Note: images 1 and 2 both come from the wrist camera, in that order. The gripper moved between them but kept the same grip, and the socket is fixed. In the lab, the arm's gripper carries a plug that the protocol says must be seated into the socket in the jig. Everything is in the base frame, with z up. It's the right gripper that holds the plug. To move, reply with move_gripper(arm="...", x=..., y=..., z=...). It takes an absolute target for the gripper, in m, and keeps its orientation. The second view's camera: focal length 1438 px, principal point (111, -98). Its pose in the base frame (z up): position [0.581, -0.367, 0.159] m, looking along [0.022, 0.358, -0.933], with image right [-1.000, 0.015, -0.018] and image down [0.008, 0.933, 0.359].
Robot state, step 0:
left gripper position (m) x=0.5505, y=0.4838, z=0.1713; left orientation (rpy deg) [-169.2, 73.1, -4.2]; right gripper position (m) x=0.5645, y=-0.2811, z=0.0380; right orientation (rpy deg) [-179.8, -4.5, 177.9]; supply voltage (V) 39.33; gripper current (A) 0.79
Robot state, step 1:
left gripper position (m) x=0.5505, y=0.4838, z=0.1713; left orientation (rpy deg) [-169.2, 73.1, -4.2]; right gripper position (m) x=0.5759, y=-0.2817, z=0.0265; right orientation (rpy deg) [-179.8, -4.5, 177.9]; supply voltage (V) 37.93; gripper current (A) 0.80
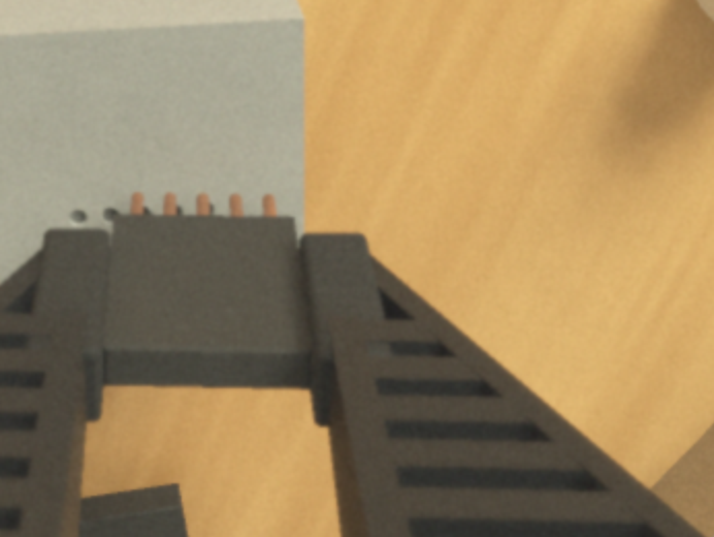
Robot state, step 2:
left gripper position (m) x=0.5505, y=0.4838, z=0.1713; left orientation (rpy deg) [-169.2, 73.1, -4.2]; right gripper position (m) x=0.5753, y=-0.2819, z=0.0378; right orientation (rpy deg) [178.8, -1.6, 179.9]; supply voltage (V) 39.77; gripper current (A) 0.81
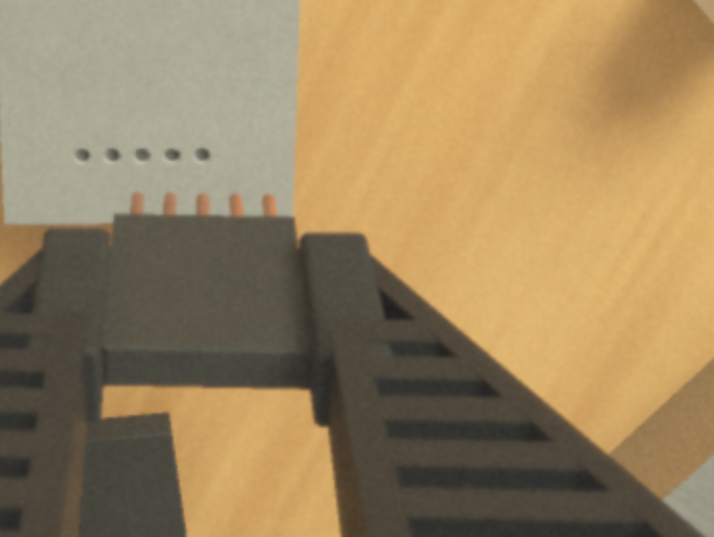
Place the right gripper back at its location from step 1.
move_gripper(arm="right", x=0.5759, y=-0.2817, z=0.0265)

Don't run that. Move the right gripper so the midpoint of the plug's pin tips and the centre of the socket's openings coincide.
move_gripper(arm="right", x=0.5818, y=-0.2788, z=0.0239)
